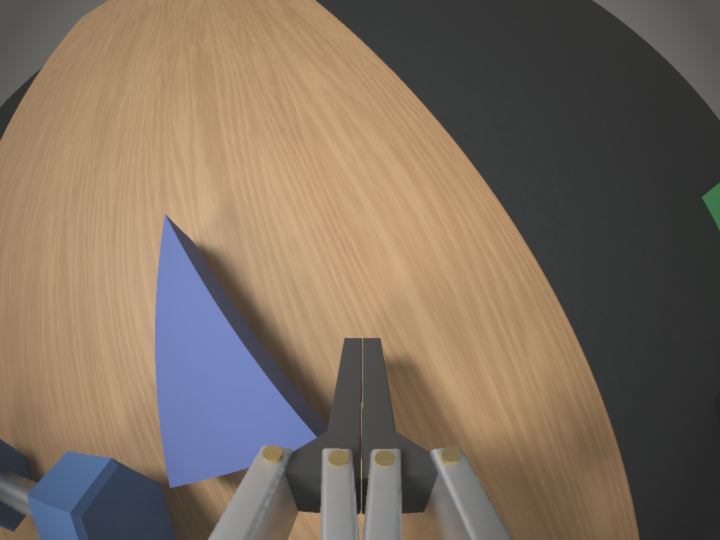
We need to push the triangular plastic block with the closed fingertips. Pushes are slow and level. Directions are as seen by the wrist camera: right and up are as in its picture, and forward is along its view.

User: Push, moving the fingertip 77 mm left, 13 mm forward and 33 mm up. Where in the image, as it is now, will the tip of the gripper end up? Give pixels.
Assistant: (193, 274)

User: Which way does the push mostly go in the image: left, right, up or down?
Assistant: left

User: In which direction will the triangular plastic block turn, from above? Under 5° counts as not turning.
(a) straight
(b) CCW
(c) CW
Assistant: b

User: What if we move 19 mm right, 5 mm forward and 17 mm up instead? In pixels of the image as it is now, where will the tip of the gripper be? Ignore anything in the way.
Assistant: (409, 315)
